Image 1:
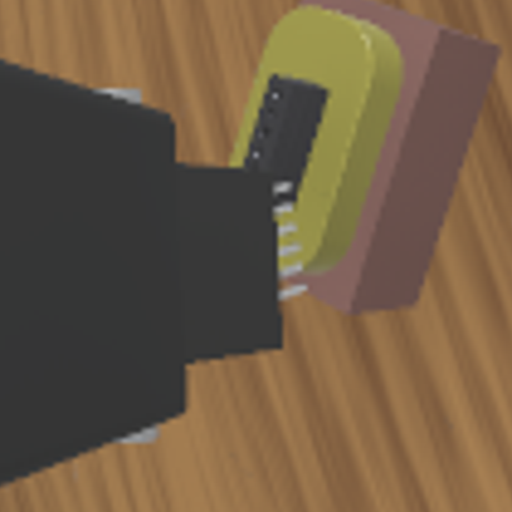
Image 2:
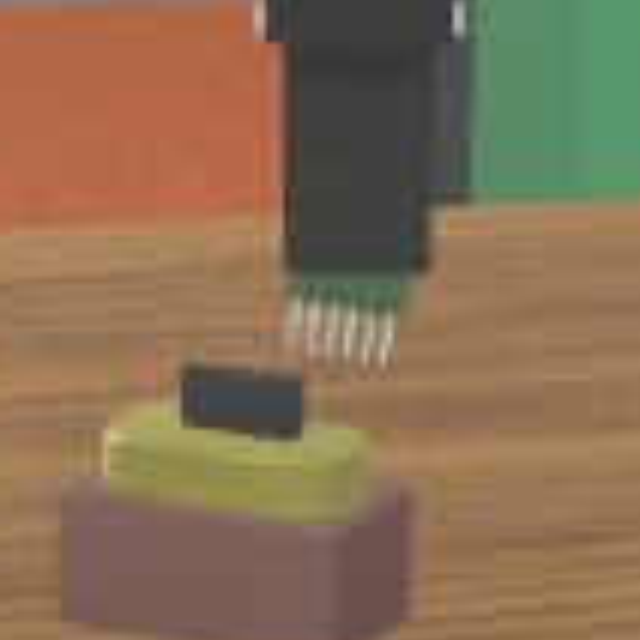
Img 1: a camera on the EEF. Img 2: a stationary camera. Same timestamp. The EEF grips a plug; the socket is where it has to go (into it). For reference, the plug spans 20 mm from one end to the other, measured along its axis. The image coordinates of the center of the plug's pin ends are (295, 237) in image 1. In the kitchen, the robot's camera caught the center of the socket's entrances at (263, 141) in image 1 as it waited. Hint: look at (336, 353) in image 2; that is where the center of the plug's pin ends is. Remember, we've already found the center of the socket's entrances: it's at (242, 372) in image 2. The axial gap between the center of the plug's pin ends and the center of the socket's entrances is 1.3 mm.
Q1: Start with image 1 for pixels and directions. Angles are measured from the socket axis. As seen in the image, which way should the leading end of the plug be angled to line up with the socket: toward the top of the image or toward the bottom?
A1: bottom
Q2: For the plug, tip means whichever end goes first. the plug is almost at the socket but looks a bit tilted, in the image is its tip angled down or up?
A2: its tip is angled up.
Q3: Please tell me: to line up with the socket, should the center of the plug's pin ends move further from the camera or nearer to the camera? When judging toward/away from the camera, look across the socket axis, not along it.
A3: Further
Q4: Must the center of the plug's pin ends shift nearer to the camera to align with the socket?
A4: No
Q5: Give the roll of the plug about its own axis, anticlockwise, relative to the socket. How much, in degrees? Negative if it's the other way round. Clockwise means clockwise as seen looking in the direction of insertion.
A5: 25
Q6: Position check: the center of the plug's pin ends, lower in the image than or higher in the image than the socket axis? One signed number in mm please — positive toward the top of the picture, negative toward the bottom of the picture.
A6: -11.9
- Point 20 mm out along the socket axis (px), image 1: (155, 130)
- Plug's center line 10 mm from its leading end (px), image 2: (349, 284)
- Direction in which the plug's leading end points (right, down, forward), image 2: [-0.19, 0.94, 0.29]
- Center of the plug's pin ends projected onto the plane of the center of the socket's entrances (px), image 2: (336, 362)
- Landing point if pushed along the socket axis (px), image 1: (301, 237)
